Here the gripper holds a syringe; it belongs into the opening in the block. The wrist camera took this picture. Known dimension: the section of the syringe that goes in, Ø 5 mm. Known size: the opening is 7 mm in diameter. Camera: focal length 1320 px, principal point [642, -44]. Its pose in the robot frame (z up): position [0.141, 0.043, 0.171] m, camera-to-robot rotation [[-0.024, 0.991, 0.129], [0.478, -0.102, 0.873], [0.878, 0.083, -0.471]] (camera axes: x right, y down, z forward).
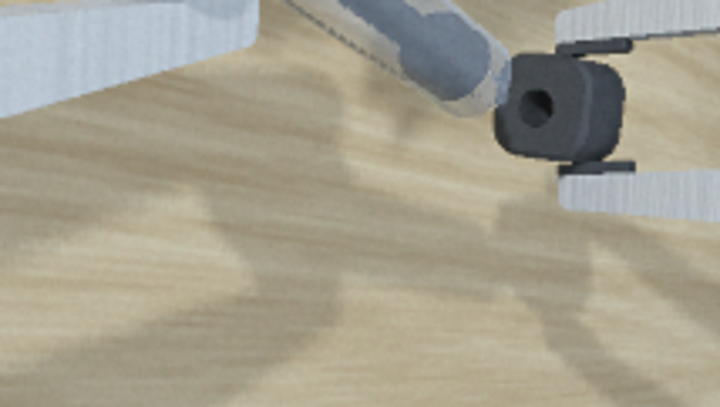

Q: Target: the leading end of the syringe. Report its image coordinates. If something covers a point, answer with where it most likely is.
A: [497, 95]
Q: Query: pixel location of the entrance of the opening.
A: [536, 107]
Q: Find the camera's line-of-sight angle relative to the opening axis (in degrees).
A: 27.0°
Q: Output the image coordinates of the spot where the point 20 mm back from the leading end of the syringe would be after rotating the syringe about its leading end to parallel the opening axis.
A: [436, 87]
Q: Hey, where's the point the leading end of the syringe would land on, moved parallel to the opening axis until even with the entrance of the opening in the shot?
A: [538, 101]
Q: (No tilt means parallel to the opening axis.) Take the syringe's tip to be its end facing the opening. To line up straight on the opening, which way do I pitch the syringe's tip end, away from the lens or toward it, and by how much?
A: Toward the lens, 3.3°
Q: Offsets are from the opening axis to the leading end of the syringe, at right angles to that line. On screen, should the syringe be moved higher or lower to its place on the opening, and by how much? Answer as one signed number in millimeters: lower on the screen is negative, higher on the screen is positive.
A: -1.2 mm
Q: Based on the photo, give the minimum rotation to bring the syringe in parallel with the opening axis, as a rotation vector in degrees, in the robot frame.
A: [3, 0, 13]
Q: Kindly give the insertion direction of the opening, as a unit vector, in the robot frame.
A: [0.27, 0.96, -0.08]
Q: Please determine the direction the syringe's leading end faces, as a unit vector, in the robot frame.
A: [0.48, 0.87, -0.13]
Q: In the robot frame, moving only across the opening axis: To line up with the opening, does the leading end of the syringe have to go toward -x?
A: No
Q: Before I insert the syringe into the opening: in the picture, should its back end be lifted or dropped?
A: Dropped
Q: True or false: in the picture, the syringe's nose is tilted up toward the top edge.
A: False
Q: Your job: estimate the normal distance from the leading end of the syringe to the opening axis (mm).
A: 1.3 mm
